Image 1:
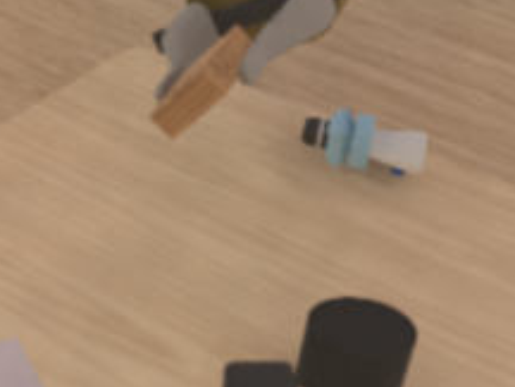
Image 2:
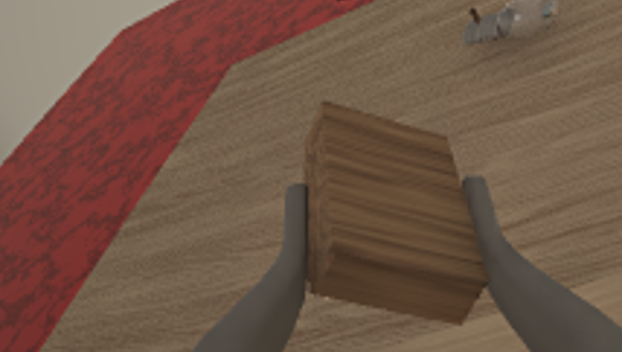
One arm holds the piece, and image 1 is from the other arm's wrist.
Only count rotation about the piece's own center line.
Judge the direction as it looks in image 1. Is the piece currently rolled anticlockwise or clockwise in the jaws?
Anticlockwise
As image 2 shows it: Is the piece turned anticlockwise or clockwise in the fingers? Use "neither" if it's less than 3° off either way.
Clockwise
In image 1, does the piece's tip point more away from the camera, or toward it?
Toward
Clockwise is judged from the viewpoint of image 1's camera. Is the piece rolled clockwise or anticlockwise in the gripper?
Anticlockwise
